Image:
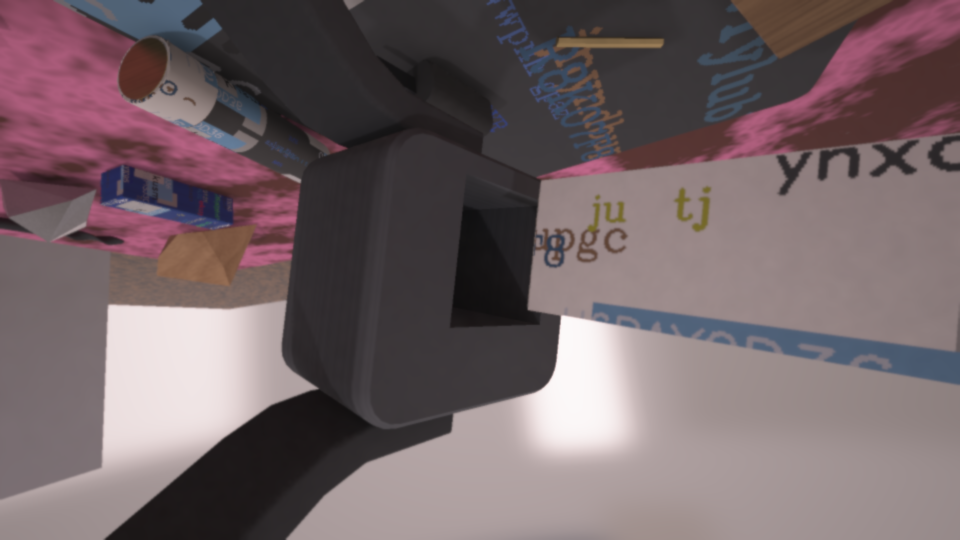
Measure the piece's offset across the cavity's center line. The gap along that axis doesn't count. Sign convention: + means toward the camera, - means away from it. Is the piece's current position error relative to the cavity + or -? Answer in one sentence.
The error is -.

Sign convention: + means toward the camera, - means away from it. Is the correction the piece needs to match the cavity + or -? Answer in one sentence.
The correction is +.

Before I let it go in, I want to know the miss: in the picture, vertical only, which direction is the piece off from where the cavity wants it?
Up
